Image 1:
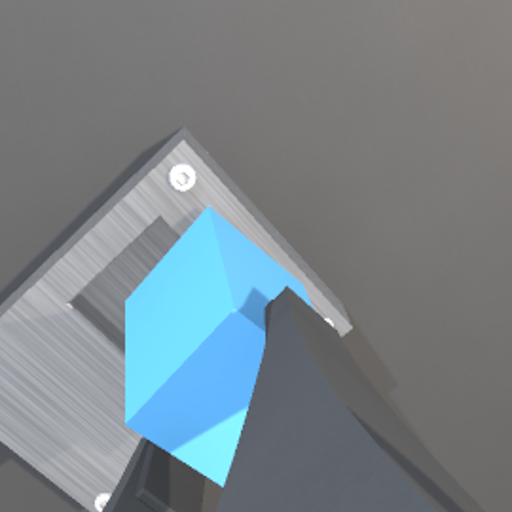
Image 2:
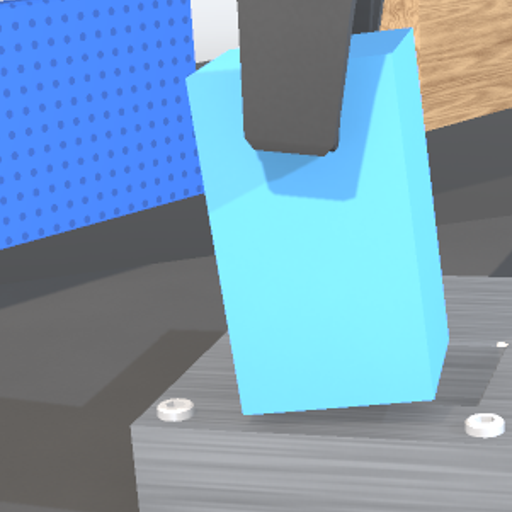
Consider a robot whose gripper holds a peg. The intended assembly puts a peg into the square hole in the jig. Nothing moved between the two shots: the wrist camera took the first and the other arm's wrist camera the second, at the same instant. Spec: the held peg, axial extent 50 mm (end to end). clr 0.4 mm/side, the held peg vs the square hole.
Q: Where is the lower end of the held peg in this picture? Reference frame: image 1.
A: [214, 292]
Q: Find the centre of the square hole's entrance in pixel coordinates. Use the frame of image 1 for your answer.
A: [159, 306]
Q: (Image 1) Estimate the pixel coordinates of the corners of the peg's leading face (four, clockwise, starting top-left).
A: [208, 205], [302, 284], [220, 369], [125, 301]
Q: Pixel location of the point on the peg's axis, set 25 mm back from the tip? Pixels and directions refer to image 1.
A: [225, 344]
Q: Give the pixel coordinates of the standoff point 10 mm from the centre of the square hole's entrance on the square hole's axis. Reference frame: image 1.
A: [157, 323]
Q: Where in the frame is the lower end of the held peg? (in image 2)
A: [350, 375]
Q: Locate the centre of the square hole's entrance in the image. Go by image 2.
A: [401, 369]
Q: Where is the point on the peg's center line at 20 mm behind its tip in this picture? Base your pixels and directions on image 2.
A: [333, 253]
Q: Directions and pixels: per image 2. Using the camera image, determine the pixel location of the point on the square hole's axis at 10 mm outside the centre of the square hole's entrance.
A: [399, 311]
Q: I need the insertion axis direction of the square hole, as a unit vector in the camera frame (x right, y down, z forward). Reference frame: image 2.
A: [0.04, 0.92, 0.38]
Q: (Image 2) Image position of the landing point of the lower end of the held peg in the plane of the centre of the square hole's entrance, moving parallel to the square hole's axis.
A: [351, 394]
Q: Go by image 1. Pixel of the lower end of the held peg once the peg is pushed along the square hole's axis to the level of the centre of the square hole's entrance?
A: [214, 287]
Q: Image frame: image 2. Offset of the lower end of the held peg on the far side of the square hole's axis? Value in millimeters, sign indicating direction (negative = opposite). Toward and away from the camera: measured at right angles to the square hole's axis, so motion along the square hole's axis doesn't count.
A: -11.2
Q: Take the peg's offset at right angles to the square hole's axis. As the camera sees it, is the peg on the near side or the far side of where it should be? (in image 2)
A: the near side
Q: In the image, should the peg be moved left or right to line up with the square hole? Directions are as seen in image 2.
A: Right
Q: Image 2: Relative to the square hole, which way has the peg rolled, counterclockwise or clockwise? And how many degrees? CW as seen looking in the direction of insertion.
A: 6° counterclockwise
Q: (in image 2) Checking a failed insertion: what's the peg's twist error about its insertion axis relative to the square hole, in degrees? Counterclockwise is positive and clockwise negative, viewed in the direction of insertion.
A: 6°
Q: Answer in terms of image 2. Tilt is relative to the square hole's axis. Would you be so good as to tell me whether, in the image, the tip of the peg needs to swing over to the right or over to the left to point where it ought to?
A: It needs to swing 5° over to the left.
